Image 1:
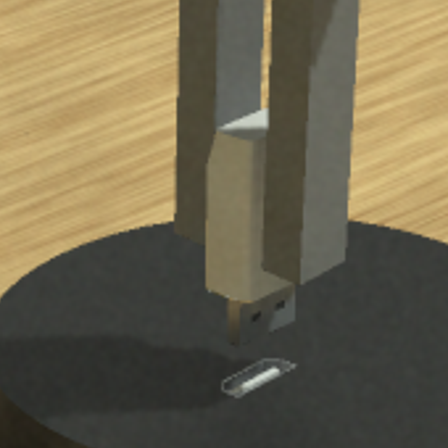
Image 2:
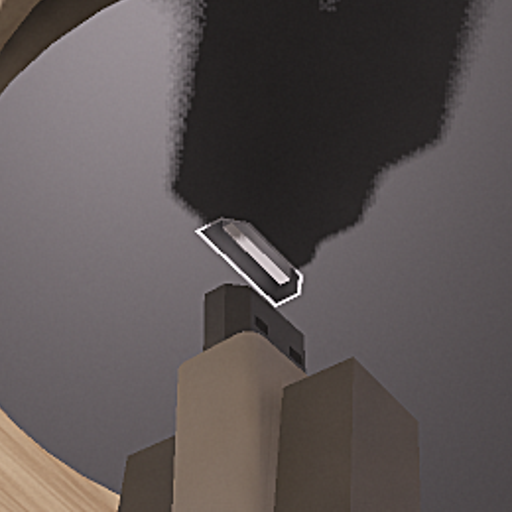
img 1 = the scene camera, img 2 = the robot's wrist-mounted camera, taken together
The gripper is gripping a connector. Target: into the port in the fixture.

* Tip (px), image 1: (256, 331)
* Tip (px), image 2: (260, 318)
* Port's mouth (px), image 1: (254, 376)
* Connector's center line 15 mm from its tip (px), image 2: (263, 437)
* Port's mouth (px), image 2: (256, 259)
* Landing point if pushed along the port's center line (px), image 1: (255, 374)
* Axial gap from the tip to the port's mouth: 8 mm

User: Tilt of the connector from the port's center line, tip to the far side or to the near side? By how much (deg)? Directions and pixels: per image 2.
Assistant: 0.1° to the near side
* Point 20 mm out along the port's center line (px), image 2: (249, 407)
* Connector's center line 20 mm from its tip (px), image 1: (259, 221)
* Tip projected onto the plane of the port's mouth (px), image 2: (263, 261)

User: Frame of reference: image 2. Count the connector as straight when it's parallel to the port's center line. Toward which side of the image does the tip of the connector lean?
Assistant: Left

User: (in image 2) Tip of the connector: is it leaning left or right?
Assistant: Left.

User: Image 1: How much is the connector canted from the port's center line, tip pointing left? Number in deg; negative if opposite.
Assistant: -0.5
